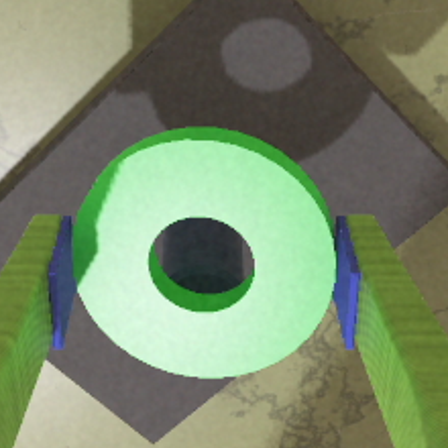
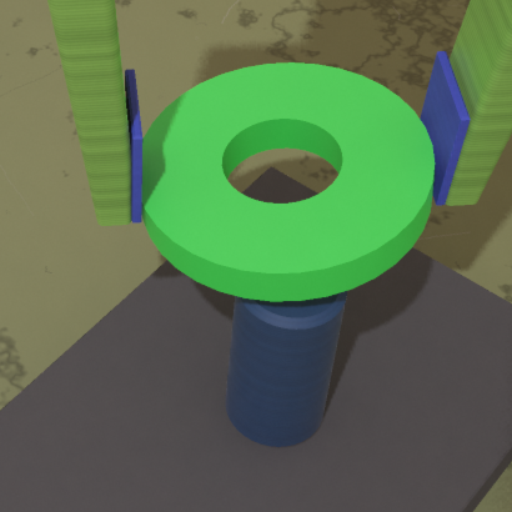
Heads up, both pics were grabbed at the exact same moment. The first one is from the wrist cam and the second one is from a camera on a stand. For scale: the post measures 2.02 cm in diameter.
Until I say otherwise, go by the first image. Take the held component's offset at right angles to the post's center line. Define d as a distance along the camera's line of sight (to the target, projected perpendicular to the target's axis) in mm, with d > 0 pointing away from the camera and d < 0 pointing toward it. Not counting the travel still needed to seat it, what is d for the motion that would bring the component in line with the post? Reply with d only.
17.7

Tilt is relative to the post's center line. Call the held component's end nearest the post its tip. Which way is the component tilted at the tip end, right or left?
Right

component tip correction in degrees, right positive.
-7

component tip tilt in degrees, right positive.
7

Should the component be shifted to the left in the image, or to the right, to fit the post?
It should be shifted to the left.

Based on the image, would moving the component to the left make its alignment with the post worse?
No
